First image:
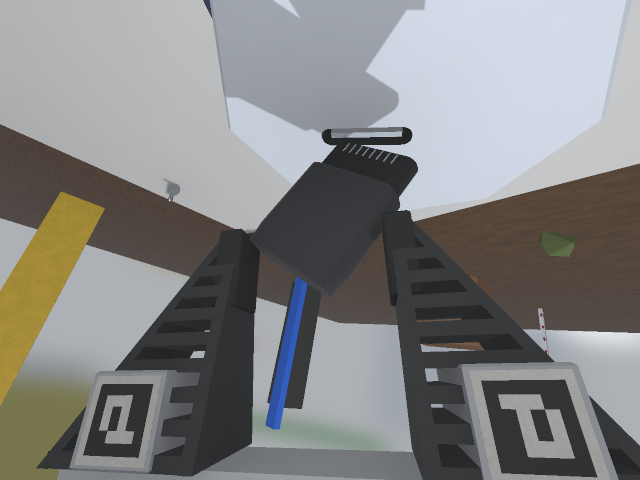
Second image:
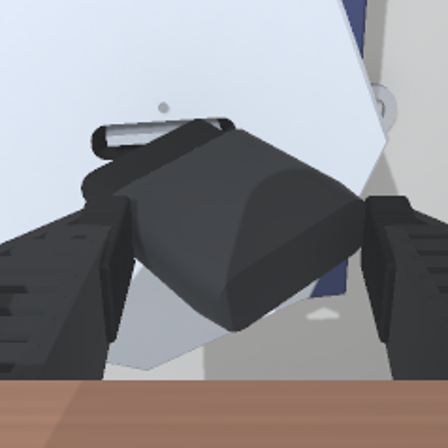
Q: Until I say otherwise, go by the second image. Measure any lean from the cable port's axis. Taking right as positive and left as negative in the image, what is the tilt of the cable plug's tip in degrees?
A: -27°
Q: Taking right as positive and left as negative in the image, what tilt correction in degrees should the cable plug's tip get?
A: 27°
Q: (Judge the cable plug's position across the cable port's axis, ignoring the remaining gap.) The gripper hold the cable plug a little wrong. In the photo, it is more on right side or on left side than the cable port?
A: Left side
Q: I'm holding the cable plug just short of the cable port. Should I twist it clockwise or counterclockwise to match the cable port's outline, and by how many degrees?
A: Clockwise, 11 degrees.
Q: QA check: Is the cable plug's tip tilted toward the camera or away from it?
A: The tip is tilted 5° toward the camera.
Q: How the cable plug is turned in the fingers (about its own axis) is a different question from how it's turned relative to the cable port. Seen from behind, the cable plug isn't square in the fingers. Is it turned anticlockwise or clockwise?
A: anticlockwise
